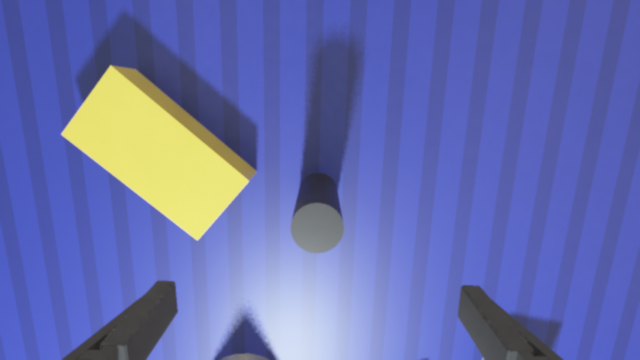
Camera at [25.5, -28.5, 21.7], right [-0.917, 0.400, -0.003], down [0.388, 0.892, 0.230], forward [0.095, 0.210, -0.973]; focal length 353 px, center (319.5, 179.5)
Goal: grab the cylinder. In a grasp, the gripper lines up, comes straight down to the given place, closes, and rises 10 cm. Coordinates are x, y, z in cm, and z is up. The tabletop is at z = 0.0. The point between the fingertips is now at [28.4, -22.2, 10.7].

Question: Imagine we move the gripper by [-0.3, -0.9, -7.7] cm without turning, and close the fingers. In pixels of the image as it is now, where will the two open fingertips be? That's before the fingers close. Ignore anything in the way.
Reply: [229, 204] and [406, 206]

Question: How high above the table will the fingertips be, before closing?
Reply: 3.0 cm

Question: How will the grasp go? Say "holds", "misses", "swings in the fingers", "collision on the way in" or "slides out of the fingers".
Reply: holds

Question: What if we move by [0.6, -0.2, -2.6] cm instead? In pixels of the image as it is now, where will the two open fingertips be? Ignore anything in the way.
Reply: [185, 263] and [419, 267]

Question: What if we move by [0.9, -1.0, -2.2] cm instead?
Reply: [167, 255] and [409, 258]
